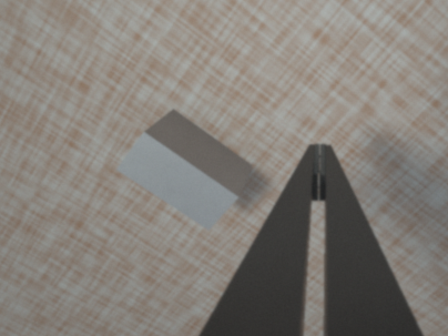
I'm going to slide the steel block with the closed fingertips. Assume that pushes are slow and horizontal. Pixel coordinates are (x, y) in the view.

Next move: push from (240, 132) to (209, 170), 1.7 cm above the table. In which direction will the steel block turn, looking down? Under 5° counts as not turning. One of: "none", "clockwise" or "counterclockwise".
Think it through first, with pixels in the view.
In the view, it goes mostly down.
The center of mass is at (190, 167).
The push's line passes right of the center of mass.
Pushing down, right of the center of mass, turns it clockwise.
Answer: clockwise
